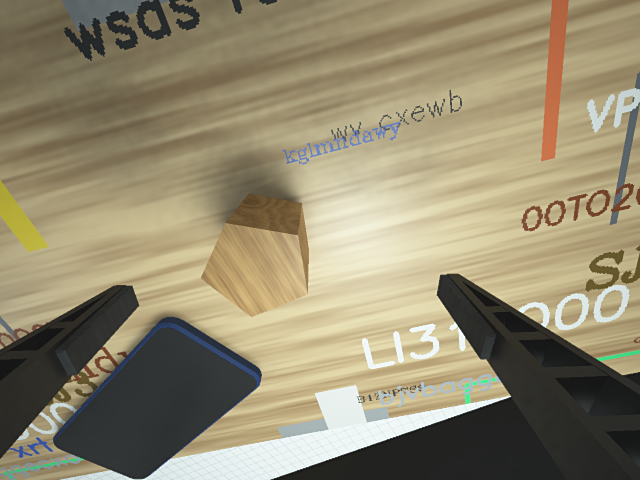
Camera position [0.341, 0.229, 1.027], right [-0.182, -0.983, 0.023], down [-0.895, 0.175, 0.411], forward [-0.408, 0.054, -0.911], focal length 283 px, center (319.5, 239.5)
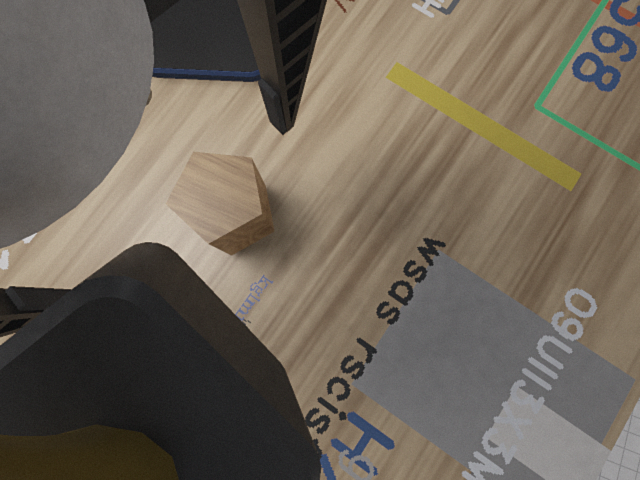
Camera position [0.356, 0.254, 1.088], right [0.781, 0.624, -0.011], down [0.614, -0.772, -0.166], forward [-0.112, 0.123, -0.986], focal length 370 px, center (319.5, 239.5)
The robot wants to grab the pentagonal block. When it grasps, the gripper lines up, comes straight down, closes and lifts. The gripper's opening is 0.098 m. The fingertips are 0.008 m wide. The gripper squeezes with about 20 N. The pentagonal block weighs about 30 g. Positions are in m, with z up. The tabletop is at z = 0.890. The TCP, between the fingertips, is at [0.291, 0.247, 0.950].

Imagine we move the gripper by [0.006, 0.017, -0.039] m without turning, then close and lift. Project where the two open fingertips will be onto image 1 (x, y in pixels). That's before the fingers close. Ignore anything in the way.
[144, 239] and [364, 231]

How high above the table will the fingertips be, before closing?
0.020 m

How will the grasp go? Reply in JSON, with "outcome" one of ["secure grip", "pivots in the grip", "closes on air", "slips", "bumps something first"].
{"outcome": "secure grip"}

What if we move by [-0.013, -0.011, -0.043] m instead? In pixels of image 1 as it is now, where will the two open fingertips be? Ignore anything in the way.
[222, 260] and [426, 253]

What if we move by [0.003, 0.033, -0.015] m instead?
[72, 281] and [333, 271]

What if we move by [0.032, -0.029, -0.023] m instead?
[213, 166] and [493, 157]

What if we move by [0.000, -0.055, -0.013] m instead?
[303, 248] and [577, 239]

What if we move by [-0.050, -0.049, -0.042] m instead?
[313, 310] and [499, 303]

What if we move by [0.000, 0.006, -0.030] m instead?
[162, 256] and [394, 248]

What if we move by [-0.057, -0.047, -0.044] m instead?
[312, 318] and [493, 312]

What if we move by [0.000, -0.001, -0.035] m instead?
[185, 247] and [409, 239]
